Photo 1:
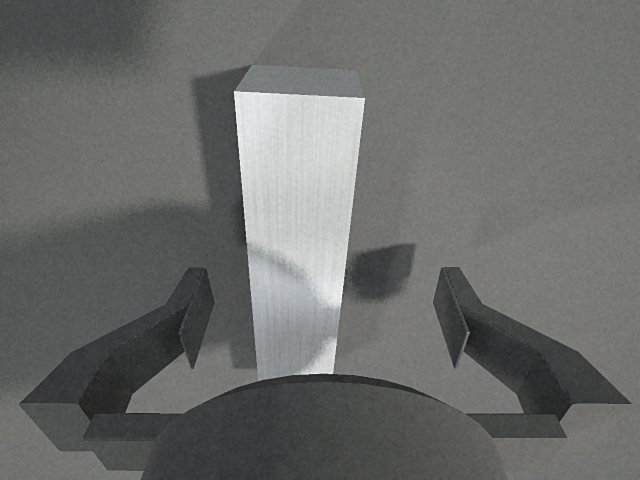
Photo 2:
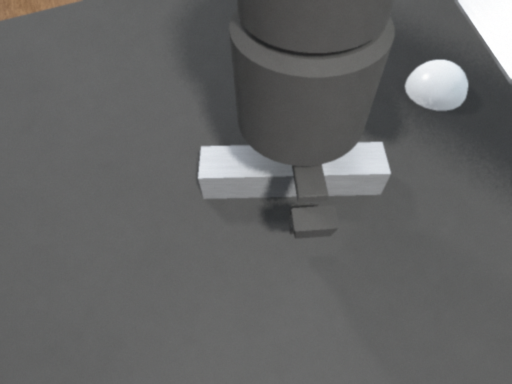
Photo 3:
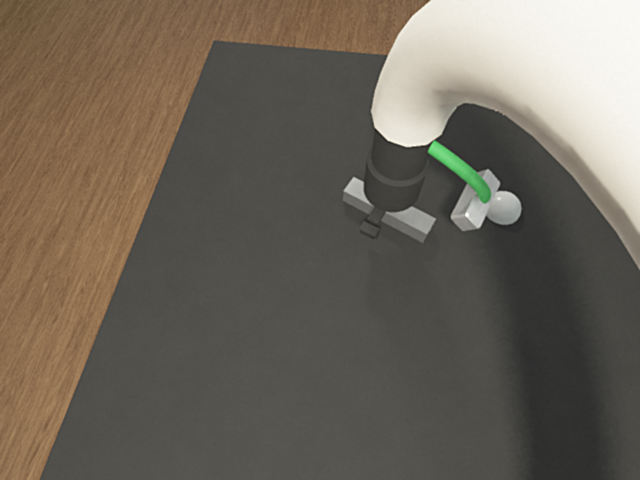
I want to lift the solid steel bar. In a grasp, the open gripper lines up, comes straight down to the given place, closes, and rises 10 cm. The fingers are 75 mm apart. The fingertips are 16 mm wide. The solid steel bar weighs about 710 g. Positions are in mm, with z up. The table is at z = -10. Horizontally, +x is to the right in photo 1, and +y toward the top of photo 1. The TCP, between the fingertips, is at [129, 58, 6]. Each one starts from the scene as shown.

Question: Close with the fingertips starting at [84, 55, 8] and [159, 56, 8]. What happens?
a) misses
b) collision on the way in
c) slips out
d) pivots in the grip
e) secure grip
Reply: e

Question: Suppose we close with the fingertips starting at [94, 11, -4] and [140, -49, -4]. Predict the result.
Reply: A finger catches its edge, and pushes it aside.

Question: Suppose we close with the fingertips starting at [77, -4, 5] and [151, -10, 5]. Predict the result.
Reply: It swings in the fingers, since they grip too far from its center of mass.

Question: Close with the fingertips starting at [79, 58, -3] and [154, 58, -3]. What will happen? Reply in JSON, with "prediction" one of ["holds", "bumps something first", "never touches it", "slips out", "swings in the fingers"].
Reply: {"prediction": "holds"}

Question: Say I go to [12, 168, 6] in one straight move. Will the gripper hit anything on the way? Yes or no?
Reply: Yes

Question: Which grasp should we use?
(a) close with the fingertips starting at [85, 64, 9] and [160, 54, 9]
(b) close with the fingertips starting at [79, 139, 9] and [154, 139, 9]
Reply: (a)

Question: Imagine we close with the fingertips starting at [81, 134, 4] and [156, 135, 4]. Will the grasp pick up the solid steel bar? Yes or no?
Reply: No

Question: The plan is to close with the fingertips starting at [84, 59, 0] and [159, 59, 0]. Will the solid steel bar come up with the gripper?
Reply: Yes

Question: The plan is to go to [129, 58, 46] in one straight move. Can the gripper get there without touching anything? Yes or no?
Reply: Yes

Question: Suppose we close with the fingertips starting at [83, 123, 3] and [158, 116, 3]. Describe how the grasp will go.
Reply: It swings in the fingers, since they grip too far from its center of mass.

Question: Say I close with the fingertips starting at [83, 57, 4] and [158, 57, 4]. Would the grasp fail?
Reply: No

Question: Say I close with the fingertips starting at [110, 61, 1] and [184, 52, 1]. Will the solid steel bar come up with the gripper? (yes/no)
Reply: no

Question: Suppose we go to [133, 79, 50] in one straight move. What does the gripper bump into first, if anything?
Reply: Nothing
